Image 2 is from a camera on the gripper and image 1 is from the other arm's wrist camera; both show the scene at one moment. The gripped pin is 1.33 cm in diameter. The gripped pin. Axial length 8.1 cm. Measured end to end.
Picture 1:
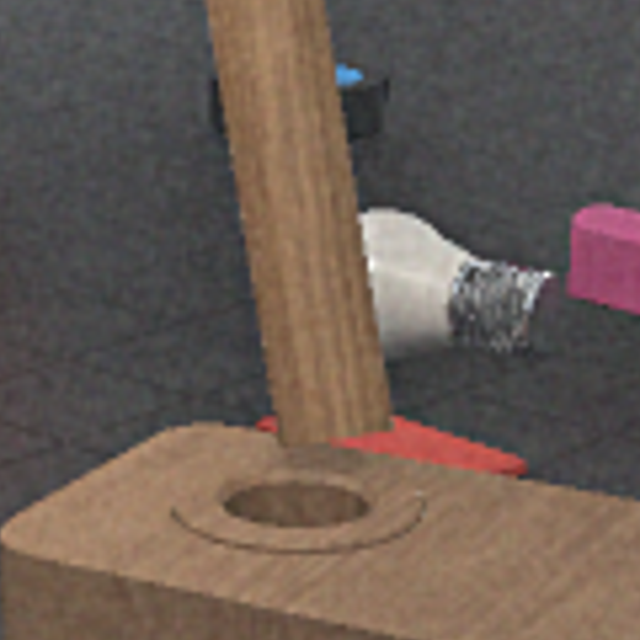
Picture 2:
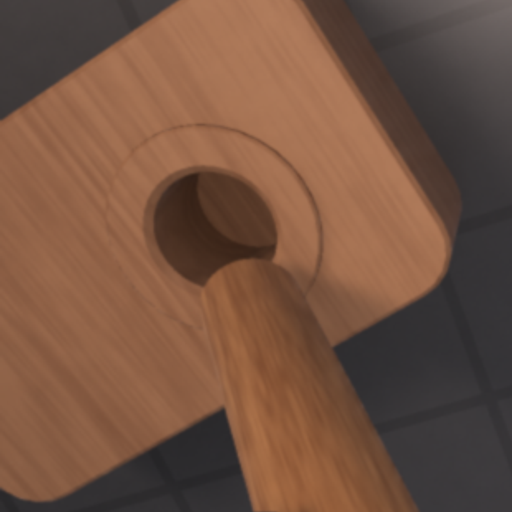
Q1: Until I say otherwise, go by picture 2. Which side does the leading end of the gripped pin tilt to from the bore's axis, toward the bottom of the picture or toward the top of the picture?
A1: Up

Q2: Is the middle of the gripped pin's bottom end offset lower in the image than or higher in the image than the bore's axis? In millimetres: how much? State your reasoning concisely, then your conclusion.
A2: Leading end at (252, 307), bore at (213, 234)
Gap along the axis ≈ 3.8 mm
Pushed straight in, it lands at (259, 296)
Its miss has a component of 62.4 px toward the bottom of the picture
Scale that way ≈ 7.29 px/mm
Offset = 62.4 / 7.29 = 8.6 mm
So: Lower, 8.6 mm

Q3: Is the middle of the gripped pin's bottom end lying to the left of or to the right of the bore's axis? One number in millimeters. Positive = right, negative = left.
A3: 5.0
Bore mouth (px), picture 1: (297, 498)
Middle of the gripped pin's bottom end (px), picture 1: (337, 439)
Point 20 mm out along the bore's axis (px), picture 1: (300, 323)
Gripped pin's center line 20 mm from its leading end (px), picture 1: (308, 265)
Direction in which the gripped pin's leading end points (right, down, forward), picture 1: [0.16, 0.99, 0.03]
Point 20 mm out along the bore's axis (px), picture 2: (162, 288)
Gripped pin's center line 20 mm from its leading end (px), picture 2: (277, 371)
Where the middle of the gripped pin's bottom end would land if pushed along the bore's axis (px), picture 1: (336, 471)
